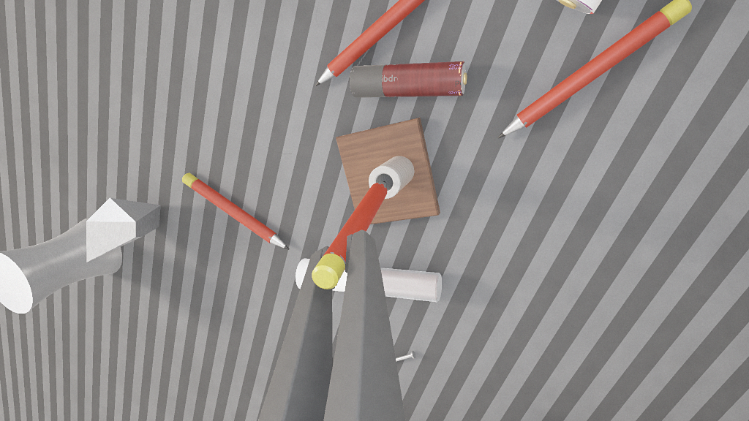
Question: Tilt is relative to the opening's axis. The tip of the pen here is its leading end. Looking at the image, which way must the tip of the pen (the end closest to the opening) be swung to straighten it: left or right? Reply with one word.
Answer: right
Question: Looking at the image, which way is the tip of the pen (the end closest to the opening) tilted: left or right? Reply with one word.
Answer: left
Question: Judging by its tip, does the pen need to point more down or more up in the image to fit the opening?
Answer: down
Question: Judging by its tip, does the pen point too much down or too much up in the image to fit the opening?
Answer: up
